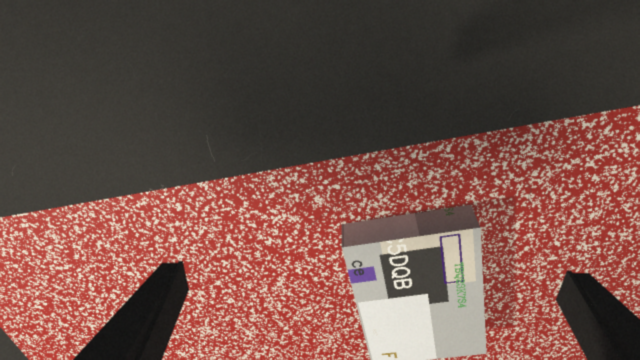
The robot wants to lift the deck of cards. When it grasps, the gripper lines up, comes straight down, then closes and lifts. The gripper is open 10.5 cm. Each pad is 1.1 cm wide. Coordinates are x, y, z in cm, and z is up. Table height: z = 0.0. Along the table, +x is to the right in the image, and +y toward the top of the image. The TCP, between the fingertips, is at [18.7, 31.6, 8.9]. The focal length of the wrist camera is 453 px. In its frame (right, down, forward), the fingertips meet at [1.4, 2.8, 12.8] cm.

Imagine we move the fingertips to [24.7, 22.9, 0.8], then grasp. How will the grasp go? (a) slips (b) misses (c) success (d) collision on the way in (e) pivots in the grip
d

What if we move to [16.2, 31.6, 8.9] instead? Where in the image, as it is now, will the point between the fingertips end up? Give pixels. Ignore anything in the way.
[283, 277]

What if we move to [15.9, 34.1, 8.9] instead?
[267, 207]

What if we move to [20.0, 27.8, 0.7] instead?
[384, 215]
